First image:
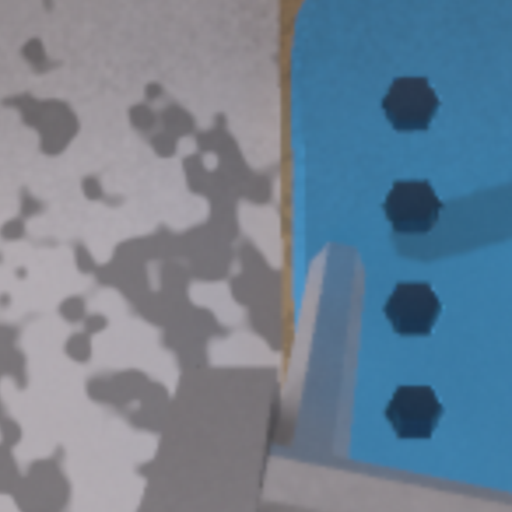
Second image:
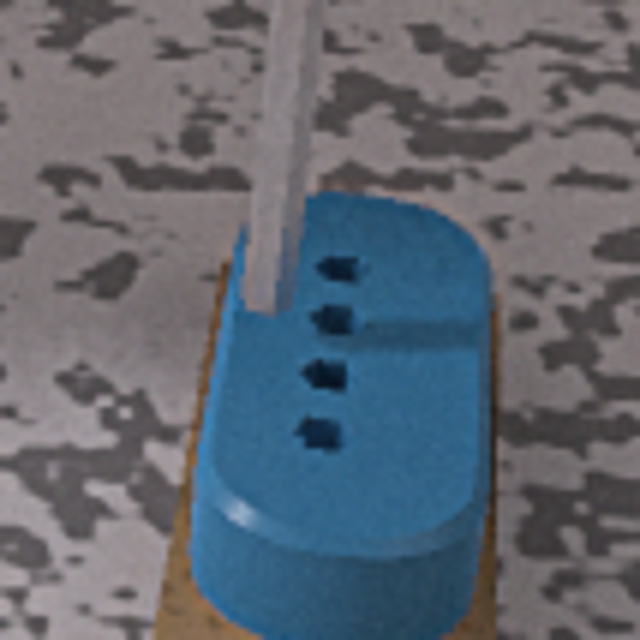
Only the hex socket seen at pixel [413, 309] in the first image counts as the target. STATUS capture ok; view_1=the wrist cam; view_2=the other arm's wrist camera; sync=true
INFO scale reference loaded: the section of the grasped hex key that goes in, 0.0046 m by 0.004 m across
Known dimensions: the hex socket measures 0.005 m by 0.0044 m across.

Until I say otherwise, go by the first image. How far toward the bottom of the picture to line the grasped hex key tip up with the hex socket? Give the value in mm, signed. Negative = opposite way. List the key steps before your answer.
Tip at (338, 267), hex socket at (413, 309)
Gap along the axis ≈ 3.5 mm
Pushed straight in, it lands at (340, 258)
Its miss has a component of 51.4 px toward the top of the picture
Scale that way ≈ 12.11 px/mm
Offset = 51.4 / 12.11 = 4.2 mm
Final answer: +4.2
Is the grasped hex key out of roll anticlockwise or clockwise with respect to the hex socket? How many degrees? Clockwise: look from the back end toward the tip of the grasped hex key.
clockwise, 13°
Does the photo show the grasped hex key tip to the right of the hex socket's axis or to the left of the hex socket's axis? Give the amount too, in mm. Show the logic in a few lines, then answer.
Tip at (338, 267), hex socket at (413, 309)
Gap along the axis ≈ 3.5 mm
Pushed straight in, it lands at (340, 258)
Its miss has a component of 73.6 px to the left
Scale that way ≈ 12.04 px/mm
Offset = 73.6 / 12.04 = 6.1 mm
Final answer: left, 6.1 mm
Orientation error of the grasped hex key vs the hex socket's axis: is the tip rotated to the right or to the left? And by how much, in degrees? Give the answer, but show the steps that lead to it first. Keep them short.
Tip at (338, 267)
50 mm back along its center line: (310, 449)
If it were straight, that would be at (299, 455)
The difference has a component of 11.1 px to the right
At about 17.05 px/mm, that's 11.1 / 17.05 = 0.7 mm
Its back end leans asin(0.7 / 50) = 1° that way, so its tip points to the left
Final answer: left, 1°
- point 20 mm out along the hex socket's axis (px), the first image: (410, 373)
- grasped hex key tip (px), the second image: (266, 303)
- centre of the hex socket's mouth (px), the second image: (330, 374)
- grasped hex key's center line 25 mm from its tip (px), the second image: (294, 46)
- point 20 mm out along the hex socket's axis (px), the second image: (352, 171)
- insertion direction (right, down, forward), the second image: [-0.01, 0.88, 0.48]
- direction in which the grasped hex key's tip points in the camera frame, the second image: [-0.03, 0.88, 0.47]
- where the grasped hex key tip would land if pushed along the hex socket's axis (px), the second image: (263, 337)
